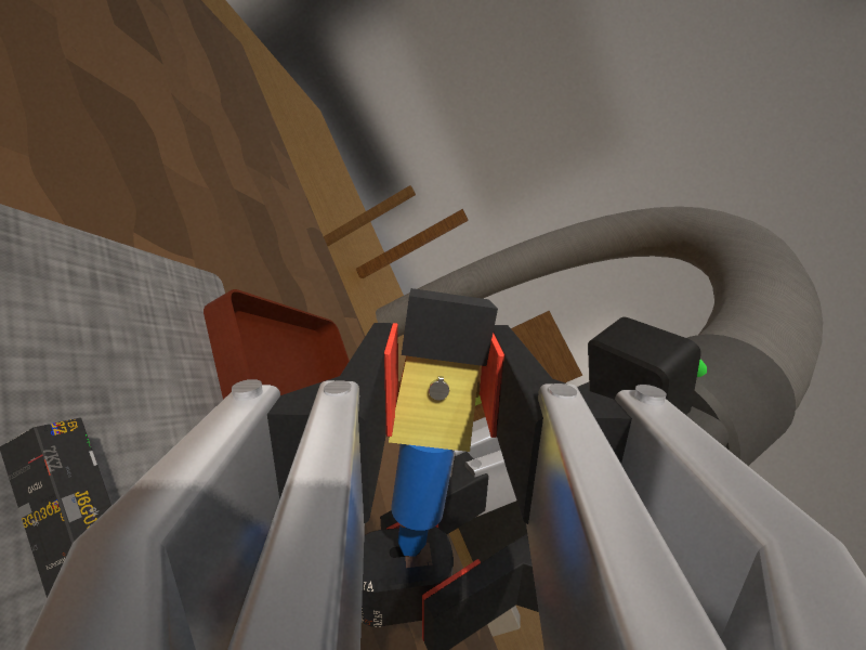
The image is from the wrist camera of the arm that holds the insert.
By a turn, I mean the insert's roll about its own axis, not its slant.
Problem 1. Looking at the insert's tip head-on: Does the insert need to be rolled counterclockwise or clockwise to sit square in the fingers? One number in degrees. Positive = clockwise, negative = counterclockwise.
-1
